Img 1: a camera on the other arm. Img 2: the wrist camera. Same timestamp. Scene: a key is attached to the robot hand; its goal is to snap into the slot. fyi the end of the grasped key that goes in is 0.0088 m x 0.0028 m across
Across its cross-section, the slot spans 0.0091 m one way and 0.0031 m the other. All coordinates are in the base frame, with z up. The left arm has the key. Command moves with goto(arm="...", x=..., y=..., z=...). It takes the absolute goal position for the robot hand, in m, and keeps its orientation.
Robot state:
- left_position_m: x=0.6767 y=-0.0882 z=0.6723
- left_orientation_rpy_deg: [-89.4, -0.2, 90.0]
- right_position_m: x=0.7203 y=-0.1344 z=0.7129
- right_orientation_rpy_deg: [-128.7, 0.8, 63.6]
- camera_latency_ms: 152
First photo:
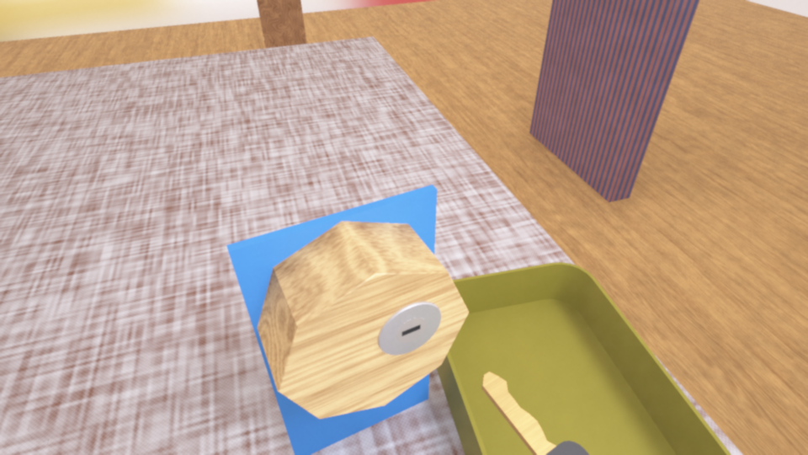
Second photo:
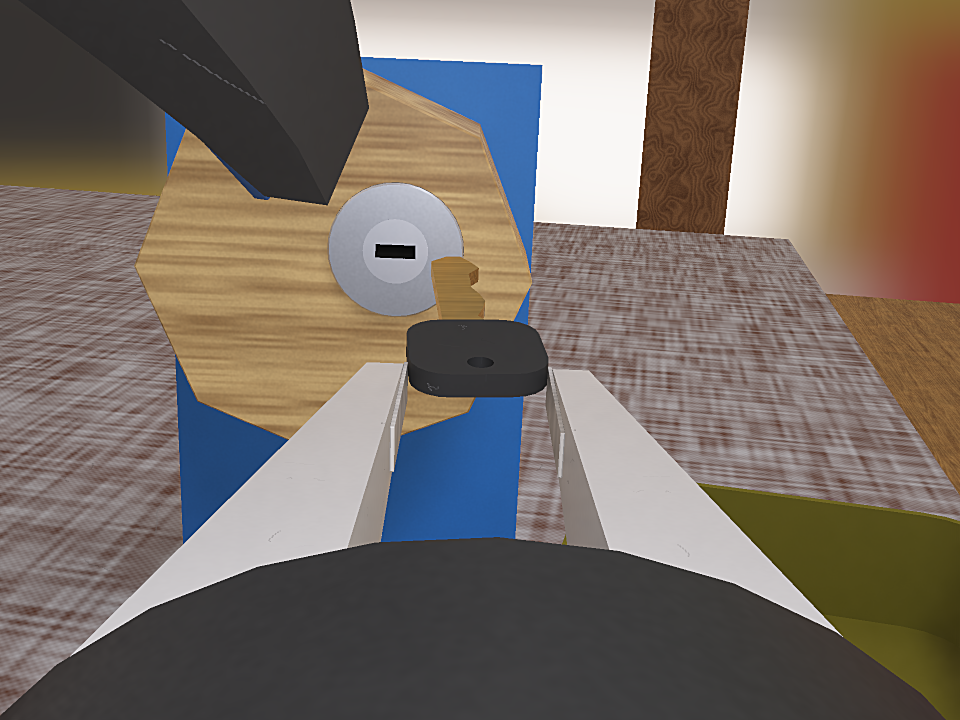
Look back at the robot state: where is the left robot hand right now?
x=0.6767 y=-0.0882 z=0.6723
